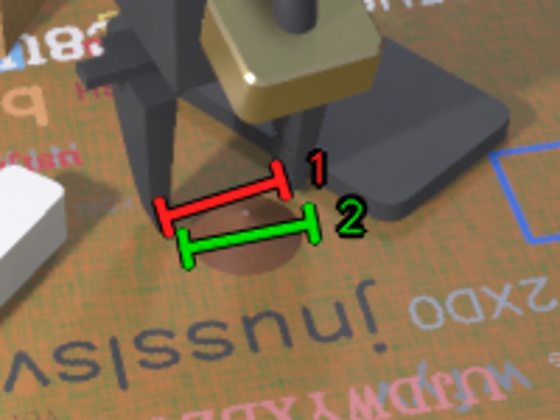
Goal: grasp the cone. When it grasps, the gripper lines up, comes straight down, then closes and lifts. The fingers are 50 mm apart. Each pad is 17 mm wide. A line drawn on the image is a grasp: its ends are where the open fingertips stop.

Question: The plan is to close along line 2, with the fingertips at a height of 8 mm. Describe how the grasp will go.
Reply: It slips out of the fingers as they lift.
